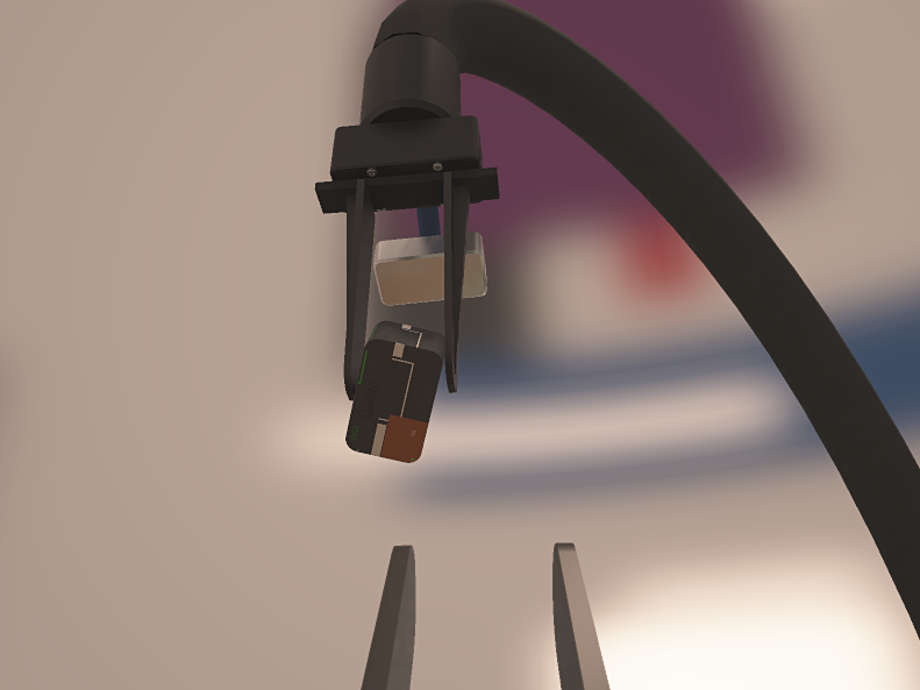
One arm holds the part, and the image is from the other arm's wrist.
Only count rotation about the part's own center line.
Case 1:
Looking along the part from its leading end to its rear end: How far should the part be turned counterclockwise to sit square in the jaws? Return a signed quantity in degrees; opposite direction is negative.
19

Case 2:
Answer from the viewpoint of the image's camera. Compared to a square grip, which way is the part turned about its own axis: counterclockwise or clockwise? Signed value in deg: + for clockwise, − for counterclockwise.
19

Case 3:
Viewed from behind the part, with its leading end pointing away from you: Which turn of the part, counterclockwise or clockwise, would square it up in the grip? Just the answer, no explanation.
clockwise

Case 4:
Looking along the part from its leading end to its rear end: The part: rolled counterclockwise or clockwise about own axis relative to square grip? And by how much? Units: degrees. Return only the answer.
19° clockwise
